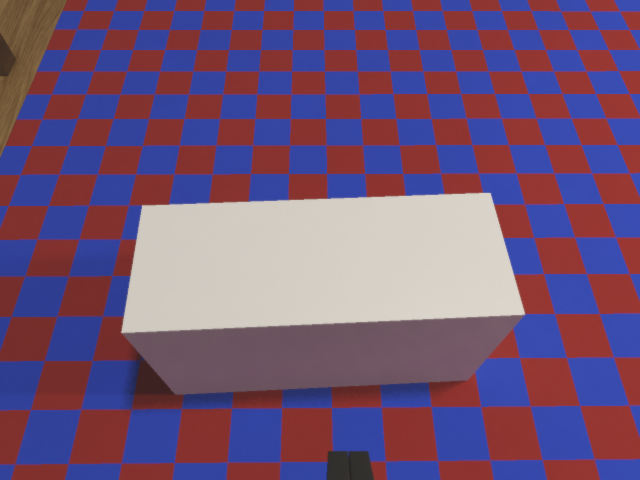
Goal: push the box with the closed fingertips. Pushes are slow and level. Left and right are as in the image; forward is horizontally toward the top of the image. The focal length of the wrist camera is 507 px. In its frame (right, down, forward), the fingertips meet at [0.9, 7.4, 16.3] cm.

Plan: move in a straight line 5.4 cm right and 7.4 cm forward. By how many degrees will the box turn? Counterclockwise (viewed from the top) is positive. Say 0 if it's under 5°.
21

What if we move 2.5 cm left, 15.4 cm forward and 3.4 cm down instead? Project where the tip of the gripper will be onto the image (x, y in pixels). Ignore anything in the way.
[290, 166]

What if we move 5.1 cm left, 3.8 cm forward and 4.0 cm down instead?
[221, 385]

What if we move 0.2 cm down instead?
[347, 470]

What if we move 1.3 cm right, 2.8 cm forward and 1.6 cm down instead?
[376, 395]

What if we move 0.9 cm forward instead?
[346, 438]

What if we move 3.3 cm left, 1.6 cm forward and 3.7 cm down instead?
[259, 439]
